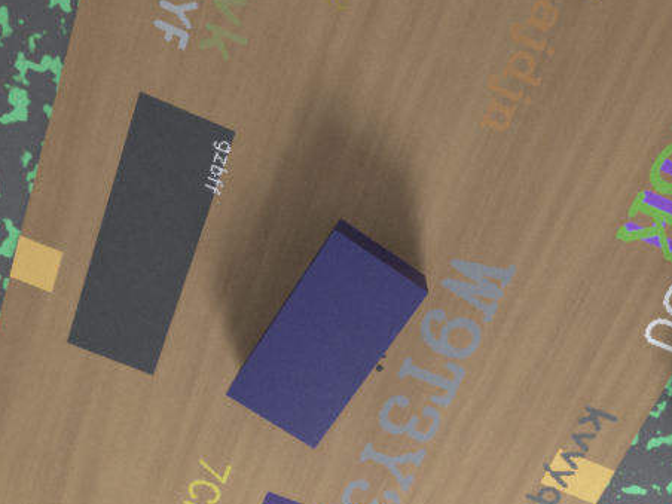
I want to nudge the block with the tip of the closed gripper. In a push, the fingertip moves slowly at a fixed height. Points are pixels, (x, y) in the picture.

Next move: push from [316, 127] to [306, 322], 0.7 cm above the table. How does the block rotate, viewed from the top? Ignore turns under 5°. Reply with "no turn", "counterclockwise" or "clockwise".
no turn
